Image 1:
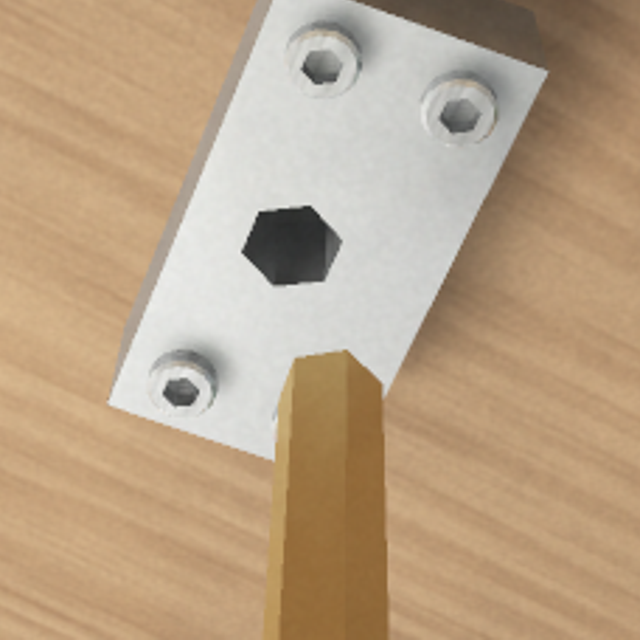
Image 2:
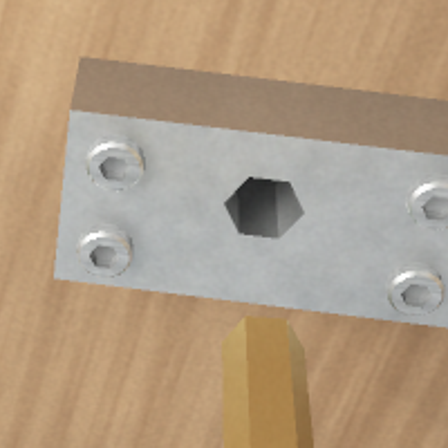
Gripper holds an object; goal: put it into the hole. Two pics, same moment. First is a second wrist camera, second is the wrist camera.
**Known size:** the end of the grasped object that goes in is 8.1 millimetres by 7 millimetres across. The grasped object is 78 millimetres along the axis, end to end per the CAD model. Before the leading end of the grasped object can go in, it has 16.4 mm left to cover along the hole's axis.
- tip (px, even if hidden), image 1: [330, 386]
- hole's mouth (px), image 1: [291, 246]
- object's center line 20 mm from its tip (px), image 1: [326, 586]
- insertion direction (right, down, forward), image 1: [0.07, -0.40, 0.92]
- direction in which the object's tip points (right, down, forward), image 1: [0.07, -0.40, 0.92]
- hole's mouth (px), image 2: [264, 208]
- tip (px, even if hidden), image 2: [262, 341]
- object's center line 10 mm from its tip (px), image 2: [267, 419]
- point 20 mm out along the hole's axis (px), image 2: [272, 337]
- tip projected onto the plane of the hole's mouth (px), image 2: [256, 236]
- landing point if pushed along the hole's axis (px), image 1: [333, 263]
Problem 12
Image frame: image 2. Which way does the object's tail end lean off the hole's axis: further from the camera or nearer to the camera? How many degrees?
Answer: 0°
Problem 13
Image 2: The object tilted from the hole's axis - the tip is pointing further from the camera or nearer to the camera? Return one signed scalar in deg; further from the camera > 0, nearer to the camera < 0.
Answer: 0
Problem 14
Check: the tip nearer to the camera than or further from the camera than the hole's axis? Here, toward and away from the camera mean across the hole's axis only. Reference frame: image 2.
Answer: further
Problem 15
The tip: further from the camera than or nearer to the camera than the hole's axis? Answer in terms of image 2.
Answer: further
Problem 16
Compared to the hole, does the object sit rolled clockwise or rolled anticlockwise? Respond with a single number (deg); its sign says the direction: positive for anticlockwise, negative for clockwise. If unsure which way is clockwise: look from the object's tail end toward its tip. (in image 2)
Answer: 4
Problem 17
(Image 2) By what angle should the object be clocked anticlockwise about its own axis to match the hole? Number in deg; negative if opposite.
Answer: -4
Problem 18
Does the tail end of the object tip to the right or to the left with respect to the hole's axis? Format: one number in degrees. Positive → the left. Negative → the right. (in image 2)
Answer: 0
